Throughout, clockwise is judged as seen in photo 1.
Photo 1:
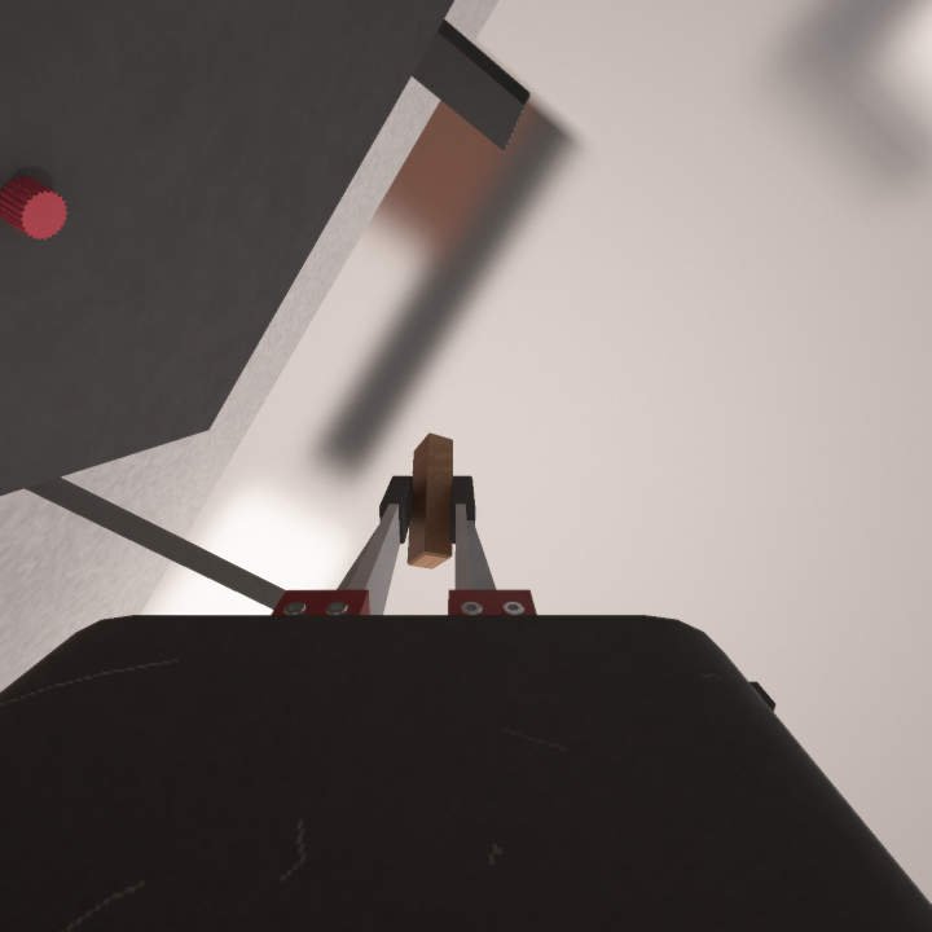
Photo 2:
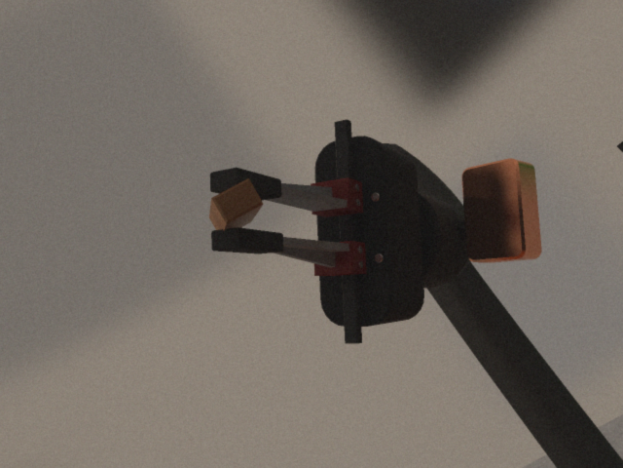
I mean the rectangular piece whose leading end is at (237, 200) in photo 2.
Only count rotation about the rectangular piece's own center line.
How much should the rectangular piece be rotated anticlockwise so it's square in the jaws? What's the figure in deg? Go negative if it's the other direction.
+28
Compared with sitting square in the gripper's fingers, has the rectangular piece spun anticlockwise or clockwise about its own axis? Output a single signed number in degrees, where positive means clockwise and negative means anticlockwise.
+28
